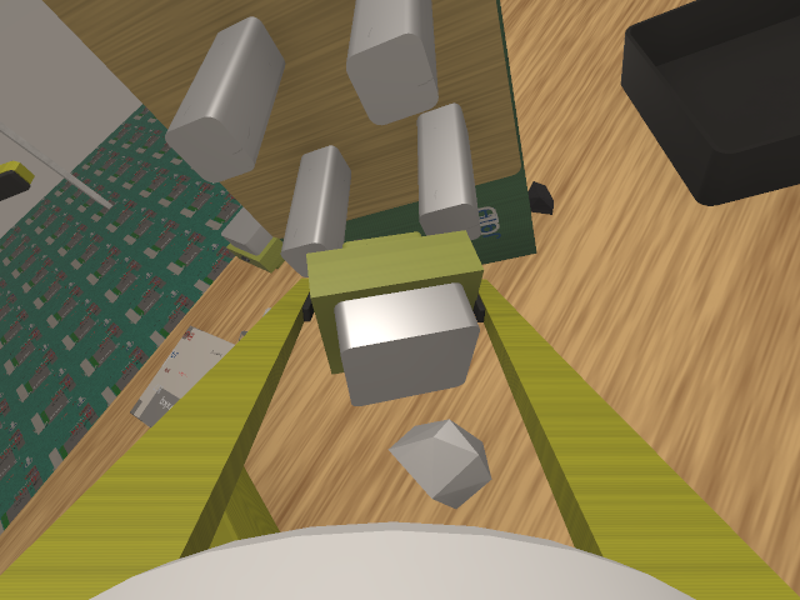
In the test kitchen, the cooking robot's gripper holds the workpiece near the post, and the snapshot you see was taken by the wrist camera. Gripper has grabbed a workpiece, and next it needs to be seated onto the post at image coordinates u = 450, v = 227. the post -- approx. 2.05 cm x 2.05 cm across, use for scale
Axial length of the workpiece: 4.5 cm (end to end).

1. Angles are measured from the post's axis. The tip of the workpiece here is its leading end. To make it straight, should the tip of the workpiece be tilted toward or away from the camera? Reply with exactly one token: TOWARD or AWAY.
TOWARD

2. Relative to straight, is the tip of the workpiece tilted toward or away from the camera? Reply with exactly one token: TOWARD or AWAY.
AWAY

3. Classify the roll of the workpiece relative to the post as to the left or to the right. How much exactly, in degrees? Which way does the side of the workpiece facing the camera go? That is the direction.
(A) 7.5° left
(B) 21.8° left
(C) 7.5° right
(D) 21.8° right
D

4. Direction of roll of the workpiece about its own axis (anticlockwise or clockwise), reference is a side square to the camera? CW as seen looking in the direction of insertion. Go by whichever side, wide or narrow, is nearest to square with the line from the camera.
clockwise

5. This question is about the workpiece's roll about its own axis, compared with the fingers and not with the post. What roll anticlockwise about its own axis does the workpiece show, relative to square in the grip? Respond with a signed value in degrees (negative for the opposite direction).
0.6

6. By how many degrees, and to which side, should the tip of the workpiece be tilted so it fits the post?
13.1° to the right

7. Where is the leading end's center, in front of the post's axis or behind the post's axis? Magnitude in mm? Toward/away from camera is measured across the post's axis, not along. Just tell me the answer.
behind, 2.0 mm

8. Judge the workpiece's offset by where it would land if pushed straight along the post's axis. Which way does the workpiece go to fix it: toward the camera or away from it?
Toward the camera, 2.0 mm.

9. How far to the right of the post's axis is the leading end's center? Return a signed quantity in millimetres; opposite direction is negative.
-25.6

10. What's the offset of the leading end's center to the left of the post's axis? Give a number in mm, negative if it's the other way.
25.6

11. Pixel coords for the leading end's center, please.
(383, 264)

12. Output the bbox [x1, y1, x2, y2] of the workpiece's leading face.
[341, 230, 421, 293]

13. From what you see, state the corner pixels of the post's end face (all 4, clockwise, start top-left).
(416, 215), (471, 201), (482, 237), (432, 249)

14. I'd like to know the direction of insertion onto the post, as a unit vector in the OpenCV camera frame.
[0.01, -0.85, 0.53]

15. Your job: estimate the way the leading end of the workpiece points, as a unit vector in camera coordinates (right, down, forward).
[-0.21, -0.77, 0.60]

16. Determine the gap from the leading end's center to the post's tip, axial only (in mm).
15.4 mm

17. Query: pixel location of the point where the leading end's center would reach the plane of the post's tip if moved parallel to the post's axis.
(384, 232)

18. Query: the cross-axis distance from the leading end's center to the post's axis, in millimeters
25.7 mm
